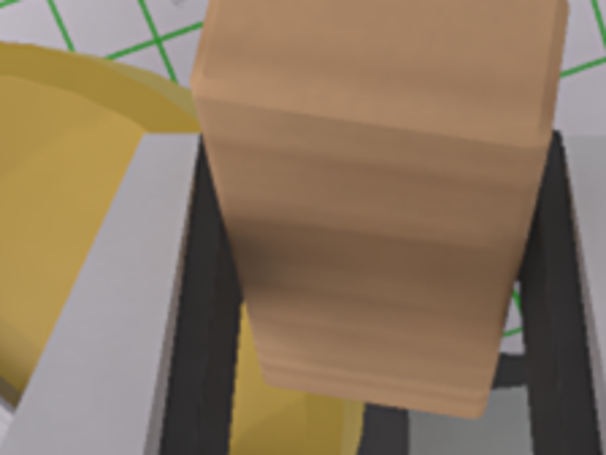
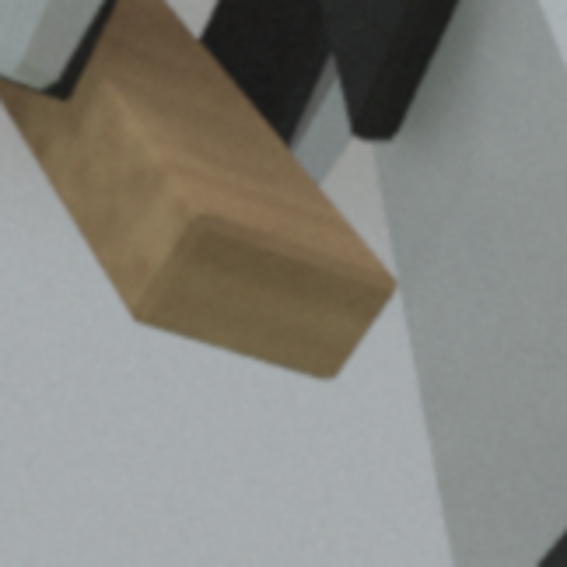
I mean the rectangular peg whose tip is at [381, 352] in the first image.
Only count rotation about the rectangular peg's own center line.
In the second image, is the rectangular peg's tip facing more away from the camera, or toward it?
toward
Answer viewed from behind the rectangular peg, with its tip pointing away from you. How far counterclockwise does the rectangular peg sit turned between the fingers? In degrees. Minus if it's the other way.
-10
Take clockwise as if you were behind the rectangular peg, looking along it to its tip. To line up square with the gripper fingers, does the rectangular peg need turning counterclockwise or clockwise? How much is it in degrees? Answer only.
10° counterclockwise
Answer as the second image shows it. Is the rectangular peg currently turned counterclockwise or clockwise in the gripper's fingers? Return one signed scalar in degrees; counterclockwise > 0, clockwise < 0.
10
